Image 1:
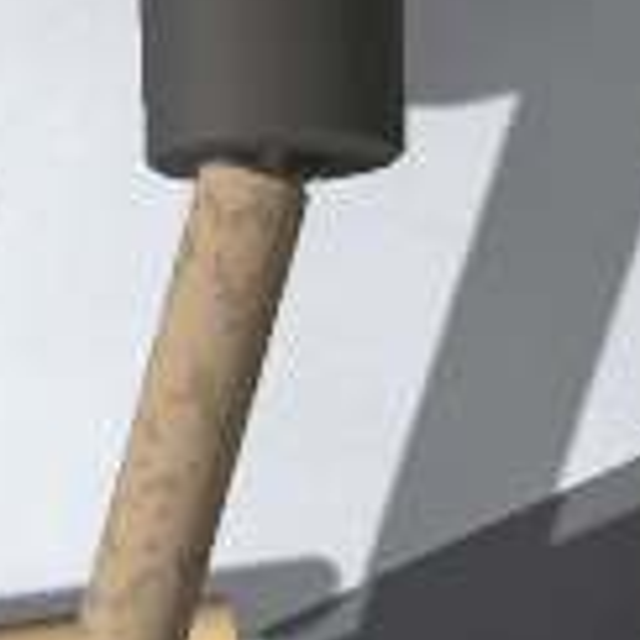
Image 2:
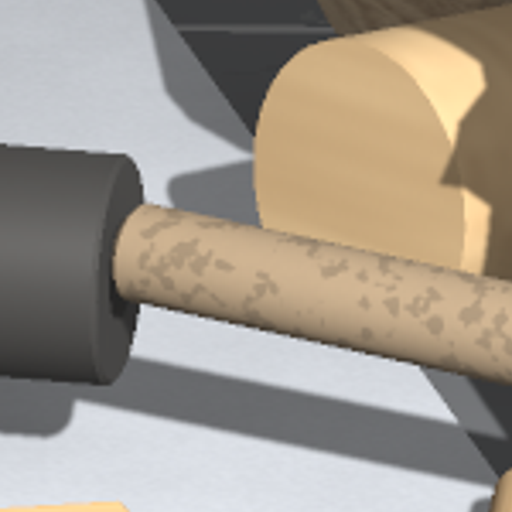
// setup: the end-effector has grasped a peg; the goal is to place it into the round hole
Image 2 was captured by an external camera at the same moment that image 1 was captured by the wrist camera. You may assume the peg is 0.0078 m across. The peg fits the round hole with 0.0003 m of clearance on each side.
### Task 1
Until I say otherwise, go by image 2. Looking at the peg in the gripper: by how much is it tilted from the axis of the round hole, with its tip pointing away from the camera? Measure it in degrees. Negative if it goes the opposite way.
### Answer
+15.8
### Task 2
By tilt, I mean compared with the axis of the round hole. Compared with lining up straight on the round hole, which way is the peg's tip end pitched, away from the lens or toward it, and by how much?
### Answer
Away from the lens, 15.8°
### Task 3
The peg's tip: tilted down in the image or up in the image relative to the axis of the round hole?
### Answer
Up
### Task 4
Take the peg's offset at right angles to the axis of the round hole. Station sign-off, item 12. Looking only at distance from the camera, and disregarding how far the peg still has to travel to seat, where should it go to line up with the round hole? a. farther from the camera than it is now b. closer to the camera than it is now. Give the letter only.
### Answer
a
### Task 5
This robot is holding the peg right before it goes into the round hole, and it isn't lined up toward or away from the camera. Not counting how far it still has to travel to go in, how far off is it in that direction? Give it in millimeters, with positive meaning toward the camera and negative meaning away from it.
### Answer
+2.0 mm
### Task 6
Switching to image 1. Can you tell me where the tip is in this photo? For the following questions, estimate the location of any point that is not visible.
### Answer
(257, 172)
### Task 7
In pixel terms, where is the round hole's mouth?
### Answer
(275, 162)
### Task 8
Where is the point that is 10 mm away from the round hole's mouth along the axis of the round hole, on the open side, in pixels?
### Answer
(279, 307)
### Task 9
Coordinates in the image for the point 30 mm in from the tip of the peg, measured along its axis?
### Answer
(142, 595)
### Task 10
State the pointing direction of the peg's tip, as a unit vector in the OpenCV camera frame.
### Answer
[0.26, -0.96, -0.11]
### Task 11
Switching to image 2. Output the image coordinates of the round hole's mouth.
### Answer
(121, 270)
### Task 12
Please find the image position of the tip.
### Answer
(132, 250)
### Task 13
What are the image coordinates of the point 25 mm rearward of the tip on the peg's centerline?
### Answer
(420, 314)
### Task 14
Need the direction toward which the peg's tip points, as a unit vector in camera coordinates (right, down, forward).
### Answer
[-0.93, -0.20, 0.30]
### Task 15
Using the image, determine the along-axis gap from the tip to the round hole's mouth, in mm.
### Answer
1.1 mm
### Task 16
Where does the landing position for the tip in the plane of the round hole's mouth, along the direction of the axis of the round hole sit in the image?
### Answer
(118, 249)
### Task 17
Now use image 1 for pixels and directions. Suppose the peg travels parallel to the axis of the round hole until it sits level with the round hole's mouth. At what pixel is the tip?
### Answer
(257, 156)
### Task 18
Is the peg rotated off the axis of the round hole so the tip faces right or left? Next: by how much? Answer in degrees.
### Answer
Right, 17.2 degrees
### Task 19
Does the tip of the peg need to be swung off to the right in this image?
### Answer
No.
